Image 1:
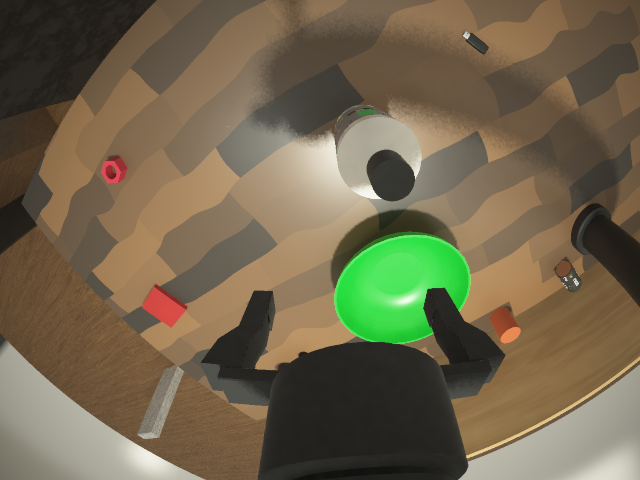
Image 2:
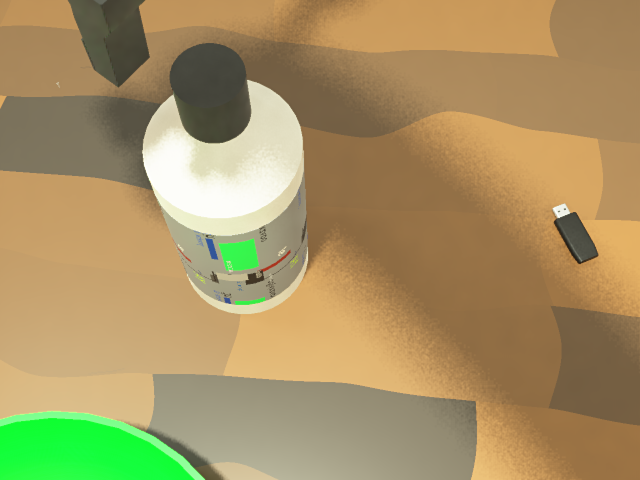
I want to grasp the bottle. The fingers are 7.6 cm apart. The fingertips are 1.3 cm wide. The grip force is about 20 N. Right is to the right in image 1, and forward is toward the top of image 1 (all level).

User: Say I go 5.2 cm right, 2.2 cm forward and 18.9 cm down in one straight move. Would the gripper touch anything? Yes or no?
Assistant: Yes
